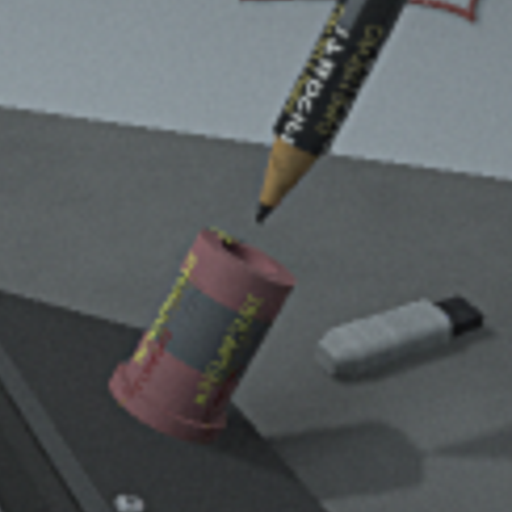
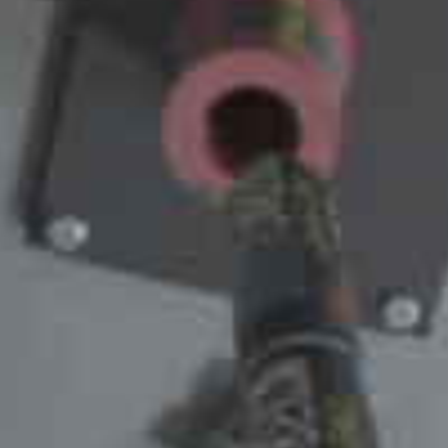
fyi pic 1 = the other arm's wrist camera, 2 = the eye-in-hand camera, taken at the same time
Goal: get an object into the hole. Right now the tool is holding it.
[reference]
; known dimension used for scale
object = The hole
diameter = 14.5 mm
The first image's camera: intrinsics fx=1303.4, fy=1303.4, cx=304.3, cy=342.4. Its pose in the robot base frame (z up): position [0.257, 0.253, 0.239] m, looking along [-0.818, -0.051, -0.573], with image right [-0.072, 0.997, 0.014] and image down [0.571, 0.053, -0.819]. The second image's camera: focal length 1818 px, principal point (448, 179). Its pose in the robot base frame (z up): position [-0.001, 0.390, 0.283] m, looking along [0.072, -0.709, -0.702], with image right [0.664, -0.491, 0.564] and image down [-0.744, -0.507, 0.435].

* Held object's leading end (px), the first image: (258, 222)
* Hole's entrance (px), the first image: (248, 256)
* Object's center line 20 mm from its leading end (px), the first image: (298, 144)
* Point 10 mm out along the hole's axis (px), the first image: (269, 218)
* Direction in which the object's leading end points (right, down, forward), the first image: [-0.45, 0.82, 0.34]
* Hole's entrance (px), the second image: (251, 134)
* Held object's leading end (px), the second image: (271, 154)
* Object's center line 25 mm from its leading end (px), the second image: (280, 219)
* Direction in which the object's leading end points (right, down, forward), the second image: [-0.13, -0.33, 0.93]
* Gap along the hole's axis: 0.0084 m
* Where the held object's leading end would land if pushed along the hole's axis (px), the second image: (274, 133)
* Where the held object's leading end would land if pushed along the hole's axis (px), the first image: (240, 254)

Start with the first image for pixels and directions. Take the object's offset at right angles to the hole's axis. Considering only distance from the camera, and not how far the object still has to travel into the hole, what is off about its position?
It is too close to the camera

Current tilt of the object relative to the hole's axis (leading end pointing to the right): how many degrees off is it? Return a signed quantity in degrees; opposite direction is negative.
1

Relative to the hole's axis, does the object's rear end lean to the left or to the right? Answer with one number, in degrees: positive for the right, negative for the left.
-1

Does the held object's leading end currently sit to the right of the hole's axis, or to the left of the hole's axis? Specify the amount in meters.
0.0019 m left

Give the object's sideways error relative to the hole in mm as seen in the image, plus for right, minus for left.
-1.9 mm

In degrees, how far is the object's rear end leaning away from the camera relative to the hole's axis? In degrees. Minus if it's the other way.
-5
